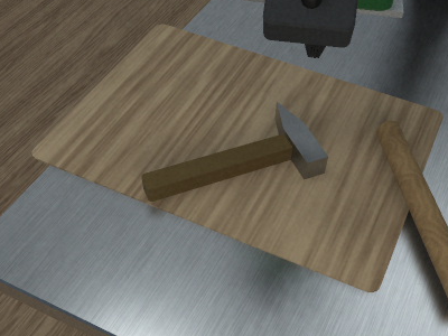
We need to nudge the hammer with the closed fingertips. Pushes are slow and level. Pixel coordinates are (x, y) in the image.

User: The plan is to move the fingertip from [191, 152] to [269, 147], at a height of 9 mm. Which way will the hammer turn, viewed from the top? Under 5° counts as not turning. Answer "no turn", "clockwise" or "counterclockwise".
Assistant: counterclockwise
